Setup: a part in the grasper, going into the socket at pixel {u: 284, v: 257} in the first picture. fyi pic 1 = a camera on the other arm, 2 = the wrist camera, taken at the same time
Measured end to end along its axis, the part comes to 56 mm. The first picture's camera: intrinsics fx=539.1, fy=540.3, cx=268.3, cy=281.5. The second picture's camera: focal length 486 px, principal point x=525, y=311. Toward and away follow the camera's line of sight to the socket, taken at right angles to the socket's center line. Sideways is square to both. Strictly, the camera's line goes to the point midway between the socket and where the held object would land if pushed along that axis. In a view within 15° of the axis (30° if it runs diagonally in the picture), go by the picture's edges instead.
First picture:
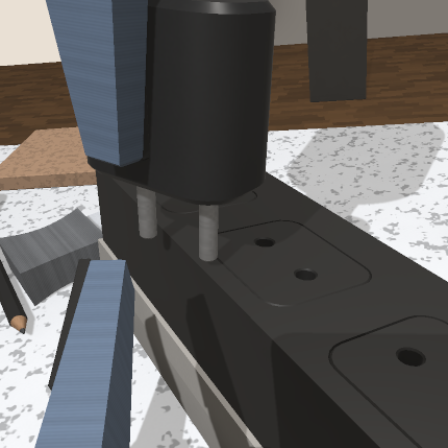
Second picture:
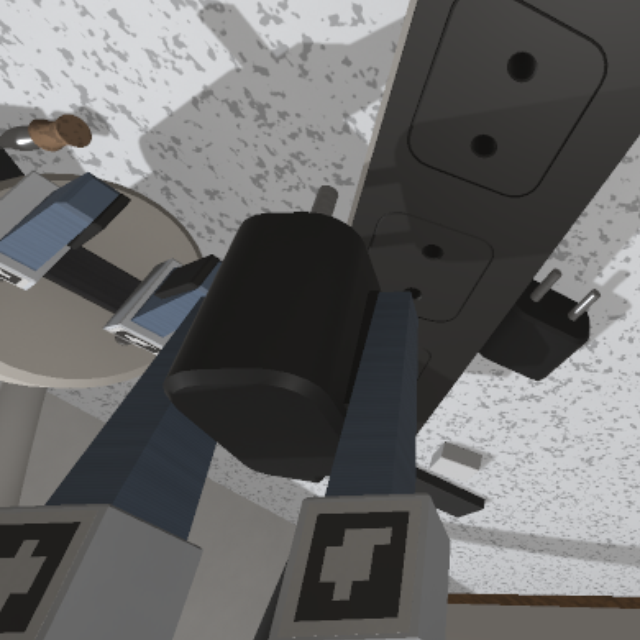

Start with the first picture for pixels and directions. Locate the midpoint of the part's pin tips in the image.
x=177, y=246

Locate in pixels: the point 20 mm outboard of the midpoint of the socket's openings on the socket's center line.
x=290, y=183

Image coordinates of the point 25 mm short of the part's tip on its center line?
x=175, y=147

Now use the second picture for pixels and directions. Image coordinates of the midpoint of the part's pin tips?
x=341, y=223

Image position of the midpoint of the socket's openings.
x=421, y=274

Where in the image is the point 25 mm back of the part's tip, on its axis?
x=317, y=302

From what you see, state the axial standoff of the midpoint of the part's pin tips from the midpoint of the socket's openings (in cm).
0.27

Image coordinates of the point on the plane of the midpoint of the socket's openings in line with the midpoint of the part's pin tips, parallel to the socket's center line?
x=343, y=216

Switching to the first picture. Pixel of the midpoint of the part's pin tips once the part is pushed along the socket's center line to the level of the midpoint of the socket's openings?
x=177, y=256

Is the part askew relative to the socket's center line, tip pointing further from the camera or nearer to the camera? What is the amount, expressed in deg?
0 degrees

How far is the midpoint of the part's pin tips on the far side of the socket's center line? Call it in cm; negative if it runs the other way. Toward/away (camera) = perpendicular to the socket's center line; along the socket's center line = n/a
-0.12

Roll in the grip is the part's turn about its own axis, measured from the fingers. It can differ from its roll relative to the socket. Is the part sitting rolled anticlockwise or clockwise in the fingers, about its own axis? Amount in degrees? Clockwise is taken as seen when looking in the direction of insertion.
0 degrees

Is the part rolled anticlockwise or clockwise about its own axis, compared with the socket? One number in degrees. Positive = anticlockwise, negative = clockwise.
26

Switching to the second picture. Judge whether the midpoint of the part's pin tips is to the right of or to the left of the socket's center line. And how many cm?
2.25 cm left
